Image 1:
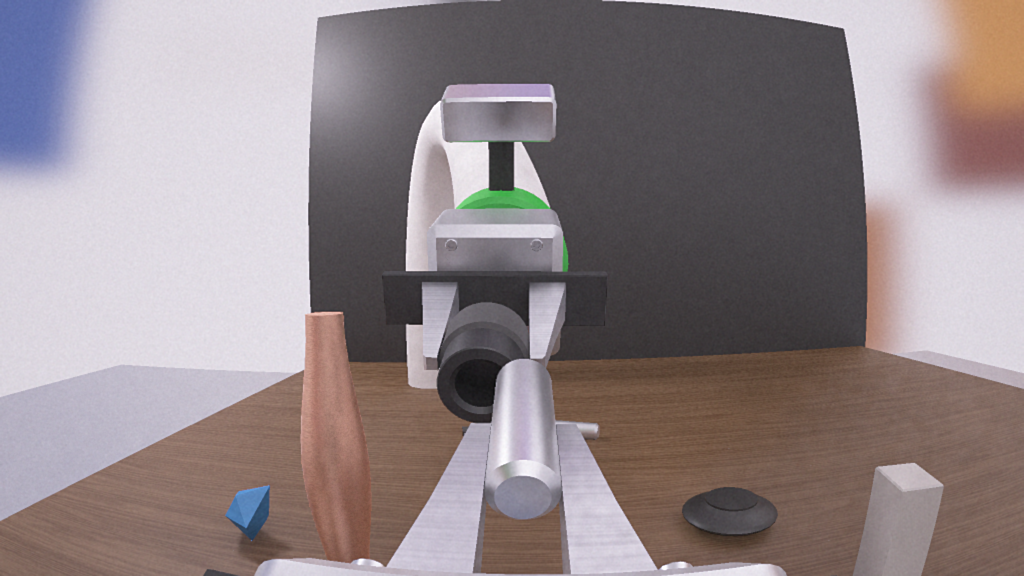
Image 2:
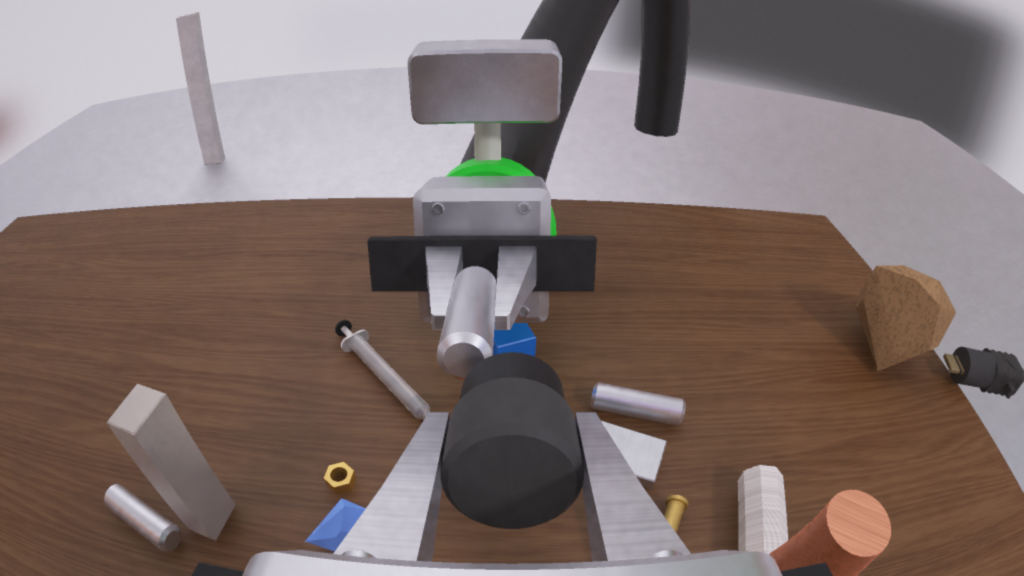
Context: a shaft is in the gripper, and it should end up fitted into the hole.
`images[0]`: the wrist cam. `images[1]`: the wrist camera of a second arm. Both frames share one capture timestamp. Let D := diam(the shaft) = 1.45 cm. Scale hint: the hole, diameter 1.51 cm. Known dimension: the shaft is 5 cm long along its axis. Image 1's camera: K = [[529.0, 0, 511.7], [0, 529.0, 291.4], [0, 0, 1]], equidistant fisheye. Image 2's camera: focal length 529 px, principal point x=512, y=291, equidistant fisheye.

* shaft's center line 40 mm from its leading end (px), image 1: x=523, y=468
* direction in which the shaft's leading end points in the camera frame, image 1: [0.02, -0.28, 0.96]

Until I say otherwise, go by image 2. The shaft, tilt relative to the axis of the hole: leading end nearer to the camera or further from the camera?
further
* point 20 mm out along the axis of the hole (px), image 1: x=474, y=426
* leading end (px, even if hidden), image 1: x=523, y=380
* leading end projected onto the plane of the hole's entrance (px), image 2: x=461, y=374
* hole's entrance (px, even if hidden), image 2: x=512, y=396
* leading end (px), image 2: x=463, y=360

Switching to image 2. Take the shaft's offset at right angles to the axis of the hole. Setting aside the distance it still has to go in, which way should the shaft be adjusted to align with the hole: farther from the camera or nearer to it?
Farther
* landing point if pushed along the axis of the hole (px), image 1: x=524, y=368
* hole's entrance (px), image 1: x=480, y=387
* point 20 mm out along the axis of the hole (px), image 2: x=512, y=358

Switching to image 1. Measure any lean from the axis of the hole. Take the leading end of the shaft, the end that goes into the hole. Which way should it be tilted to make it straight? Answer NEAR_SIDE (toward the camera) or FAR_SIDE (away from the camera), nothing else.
NEAR_SIDE
